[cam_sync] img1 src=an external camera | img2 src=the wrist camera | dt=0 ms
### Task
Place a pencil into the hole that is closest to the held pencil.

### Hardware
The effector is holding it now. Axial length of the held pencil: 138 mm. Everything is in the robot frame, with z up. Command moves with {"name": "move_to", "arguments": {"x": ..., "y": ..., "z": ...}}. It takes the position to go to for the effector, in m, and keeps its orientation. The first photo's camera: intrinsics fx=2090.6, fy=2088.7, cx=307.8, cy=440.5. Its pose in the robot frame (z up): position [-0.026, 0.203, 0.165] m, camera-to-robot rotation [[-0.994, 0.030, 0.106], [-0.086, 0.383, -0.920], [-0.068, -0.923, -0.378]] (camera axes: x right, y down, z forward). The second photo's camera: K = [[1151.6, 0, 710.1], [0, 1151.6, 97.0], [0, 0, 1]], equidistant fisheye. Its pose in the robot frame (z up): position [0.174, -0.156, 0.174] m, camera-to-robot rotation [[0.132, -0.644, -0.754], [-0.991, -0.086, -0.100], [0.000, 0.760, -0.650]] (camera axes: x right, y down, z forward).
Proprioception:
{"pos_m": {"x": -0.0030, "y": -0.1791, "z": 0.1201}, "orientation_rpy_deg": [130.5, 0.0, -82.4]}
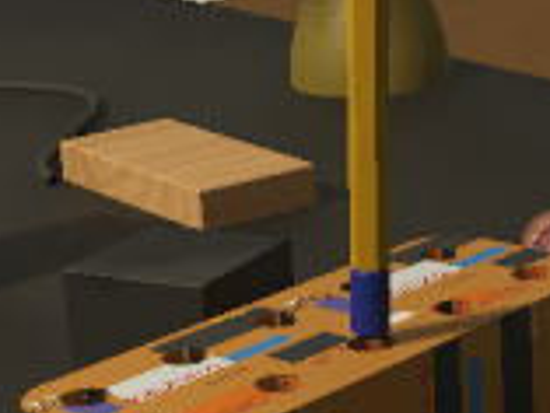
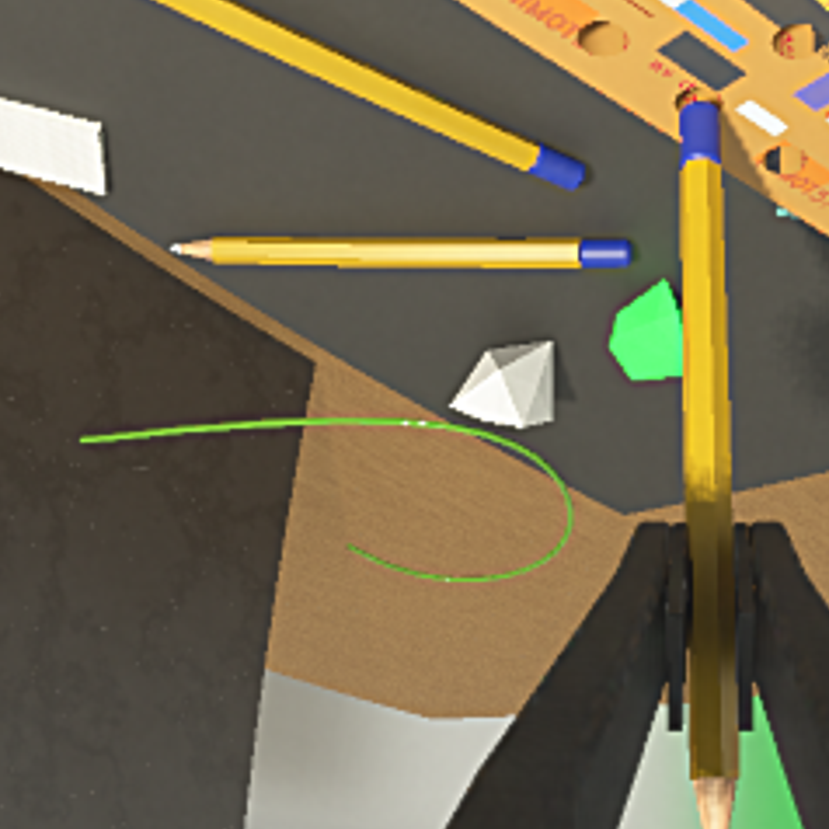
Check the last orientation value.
[130.5, 0.0, -82.4]

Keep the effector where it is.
{"name": "move_to", "arguments": {"x": -0.0030, "y": -0.1791, "z": 0.1201}}
